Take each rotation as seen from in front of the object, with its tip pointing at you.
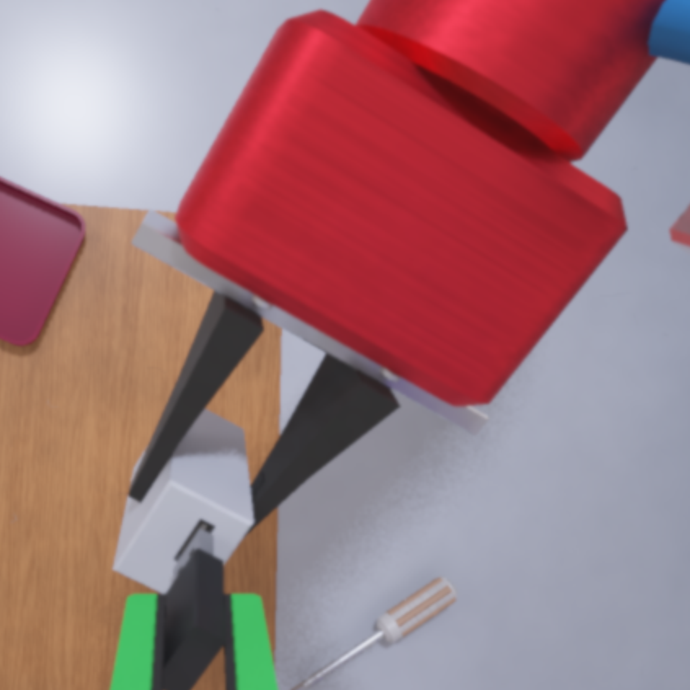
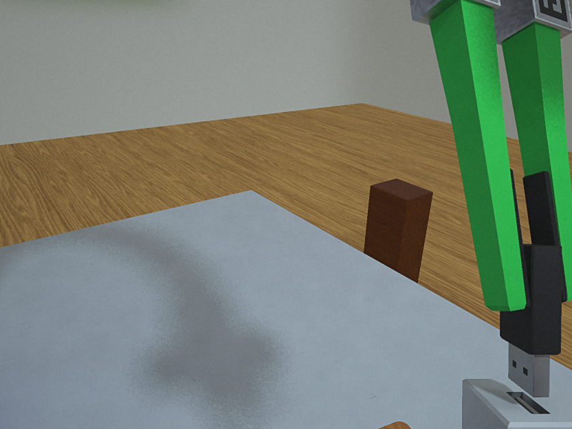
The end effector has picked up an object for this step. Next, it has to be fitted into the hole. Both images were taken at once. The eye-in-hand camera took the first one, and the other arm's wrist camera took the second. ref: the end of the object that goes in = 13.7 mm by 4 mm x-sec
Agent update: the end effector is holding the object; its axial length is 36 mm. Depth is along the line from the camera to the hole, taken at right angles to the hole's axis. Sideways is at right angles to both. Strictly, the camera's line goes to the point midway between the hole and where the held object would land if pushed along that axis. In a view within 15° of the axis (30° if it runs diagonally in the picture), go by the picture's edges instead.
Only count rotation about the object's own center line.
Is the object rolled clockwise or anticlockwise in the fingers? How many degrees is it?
30° anticlockwise
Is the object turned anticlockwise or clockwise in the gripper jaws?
Anticlockwise
